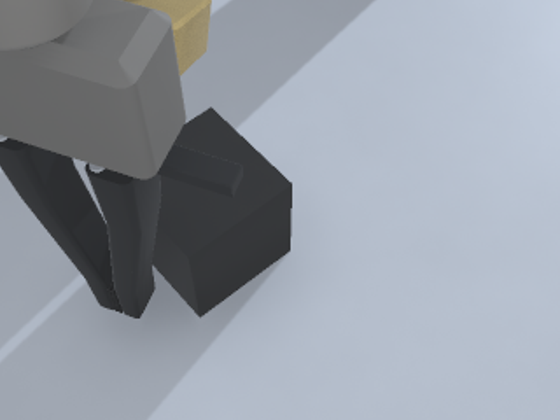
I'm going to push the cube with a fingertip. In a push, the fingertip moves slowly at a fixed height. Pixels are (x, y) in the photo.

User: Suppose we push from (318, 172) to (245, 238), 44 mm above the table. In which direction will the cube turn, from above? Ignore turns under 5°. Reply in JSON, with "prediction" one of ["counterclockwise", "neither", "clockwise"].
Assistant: {"prediction": "clockwise"}
